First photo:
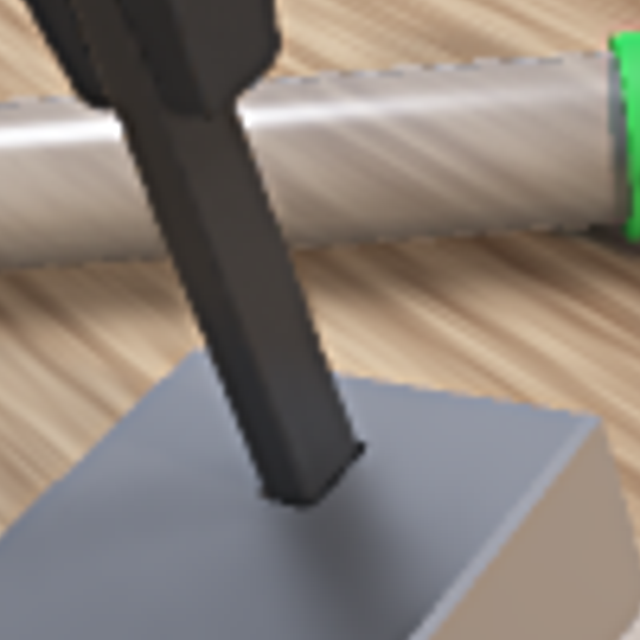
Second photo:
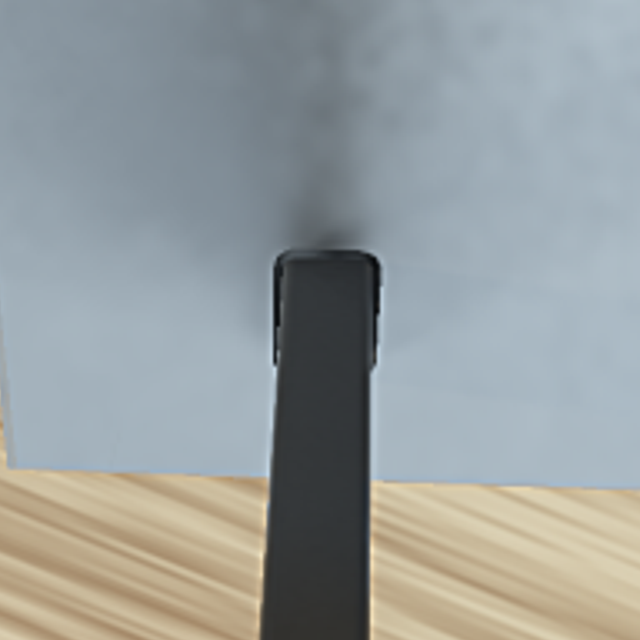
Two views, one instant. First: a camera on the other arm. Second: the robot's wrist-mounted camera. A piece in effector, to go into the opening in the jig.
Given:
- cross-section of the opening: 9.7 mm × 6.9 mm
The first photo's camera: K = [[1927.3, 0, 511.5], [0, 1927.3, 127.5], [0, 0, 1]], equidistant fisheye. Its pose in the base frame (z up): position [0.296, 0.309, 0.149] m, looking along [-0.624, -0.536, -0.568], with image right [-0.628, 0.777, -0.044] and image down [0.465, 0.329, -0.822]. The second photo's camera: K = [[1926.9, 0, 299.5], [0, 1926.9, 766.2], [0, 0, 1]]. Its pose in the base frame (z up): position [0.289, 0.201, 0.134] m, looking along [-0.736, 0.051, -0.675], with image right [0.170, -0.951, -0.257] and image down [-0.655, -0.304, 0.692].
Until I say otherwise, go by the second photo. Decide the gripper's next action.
It's lined up and straight, so slide it straight in.
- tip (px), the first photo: (312, 468)
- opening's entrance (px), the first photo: (312, 470)
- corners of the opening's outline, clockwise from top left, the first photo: (313, 431), (372, 442), (312, 510), (251, 497)
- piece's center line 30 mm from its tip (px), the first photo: (204, 185)
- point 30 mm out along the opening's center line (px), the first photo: (205, 186)
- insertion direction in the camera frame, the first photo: [0.24, 0.86, 0.45]
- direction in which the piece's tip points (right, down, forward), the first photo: [0.24, 0.86, 0.46]
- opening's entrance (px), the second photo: (326, 315)
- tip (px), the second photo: (326, 317)
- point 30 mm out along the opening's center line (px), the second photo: (315, 620)
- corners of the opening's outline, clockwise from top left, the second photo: (273, 247), (382, 251), (375, 379), (272, 376)
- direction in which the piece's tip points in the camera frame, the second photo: [0.03, -0.72, 0.70]
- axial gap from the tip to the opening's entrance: 0.2 mm
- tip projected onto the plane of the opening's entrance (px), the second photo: (326, 315)
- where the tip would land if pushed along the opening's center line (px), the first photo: (312, 469)
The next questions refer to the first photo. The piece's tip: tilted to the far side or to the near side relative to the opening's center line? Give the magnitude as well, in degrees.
0 degrees
